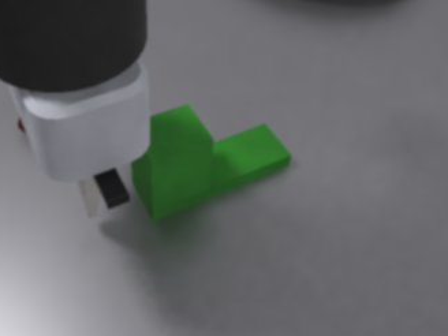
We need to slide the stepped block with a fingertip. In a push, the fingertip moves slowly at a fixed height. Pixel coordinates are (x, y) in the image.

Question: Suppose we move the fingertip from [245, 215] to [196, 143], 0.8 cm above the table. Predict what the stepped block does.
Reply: It slides, and turns counterclockwise by about 50° (seen from above).

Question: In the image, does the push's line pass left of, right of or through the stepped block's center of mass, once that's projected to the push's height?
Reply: Right of it

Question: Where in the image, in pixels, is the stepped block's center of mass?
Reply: [187, 161]
